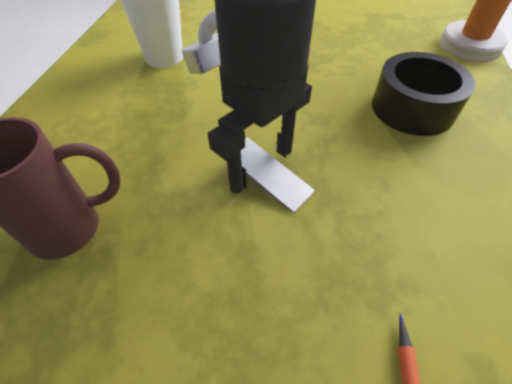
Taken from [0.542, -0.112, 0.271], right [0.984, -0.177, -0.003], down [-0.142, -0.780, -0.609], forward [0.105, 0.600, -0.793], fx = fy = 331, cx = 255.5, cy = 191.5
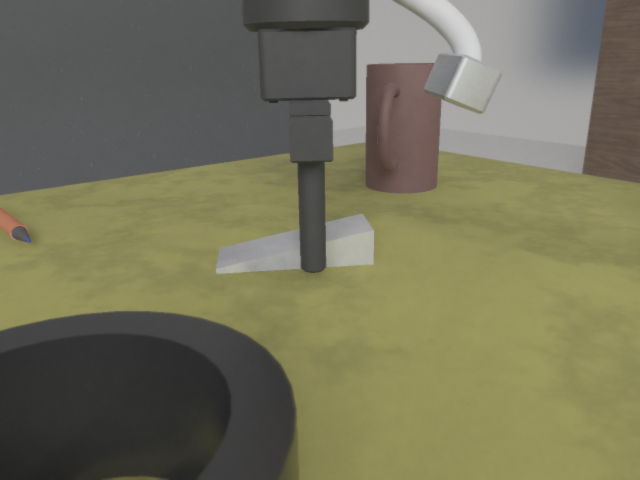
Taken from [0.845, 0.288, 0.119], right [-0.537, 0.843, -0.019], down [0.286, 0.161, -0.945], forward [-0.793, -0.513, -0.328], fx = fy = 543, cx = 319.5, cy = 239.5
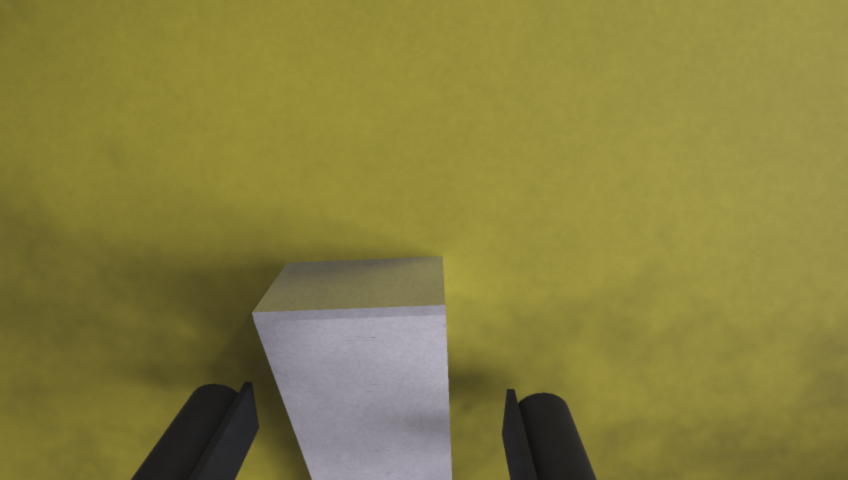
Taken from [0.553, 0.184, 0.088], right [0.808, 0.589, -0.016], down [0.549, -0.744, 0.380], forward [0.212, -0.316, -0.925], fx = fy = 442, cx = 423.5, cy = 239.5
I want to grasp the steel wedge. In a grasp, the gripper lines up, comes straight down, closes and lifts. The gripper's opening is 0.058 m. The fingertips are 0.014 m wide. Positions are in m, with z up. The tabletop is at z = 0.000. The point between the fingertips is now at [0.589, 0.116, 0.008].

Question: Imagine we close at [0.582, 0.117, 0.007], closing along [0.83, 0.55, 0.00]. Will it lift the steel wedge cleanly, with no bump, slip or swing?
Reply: Yes
